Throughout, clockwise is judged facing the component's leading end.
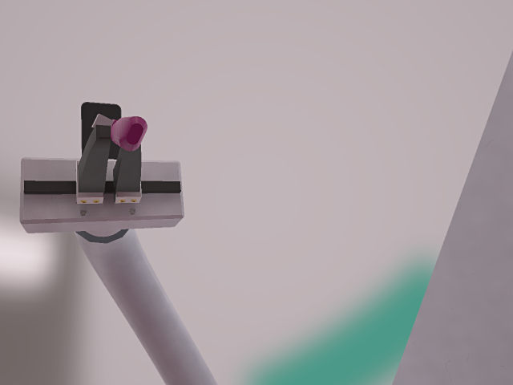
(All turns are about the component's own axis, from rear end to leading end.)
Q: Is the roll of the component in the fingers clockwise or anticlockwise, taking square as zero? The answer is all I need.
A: clockwise
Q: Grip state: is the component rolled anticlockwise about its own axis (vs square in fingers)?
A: no
